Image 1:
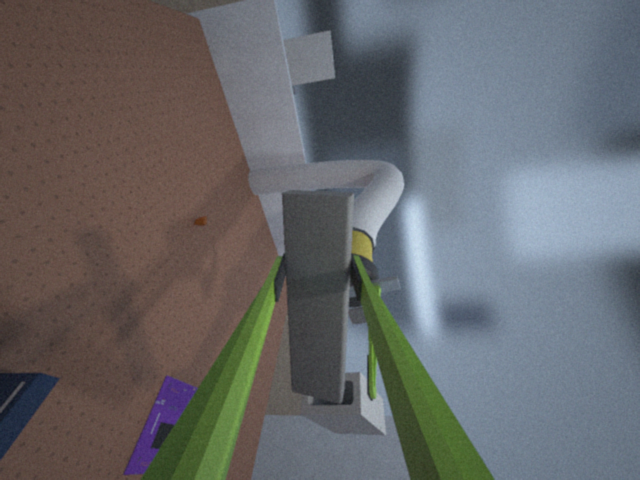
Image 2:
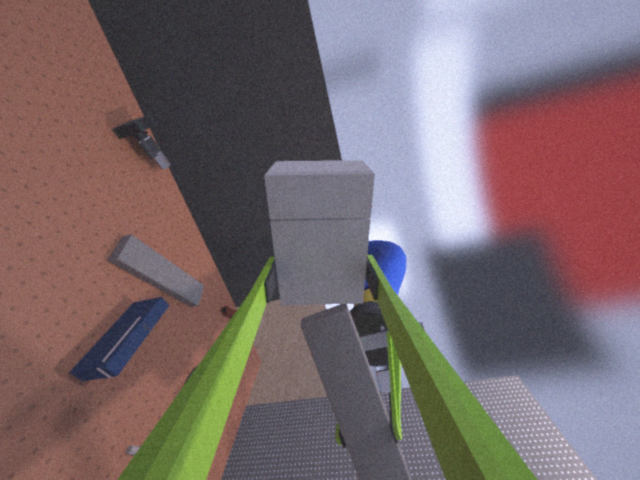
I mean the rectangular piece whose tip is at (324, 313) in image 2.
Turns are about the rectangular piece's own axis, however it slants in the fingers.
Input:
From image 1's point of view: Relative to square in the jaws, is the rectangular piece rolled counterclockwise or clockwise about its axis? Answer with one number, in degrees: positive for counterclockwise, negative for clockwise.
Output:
-15
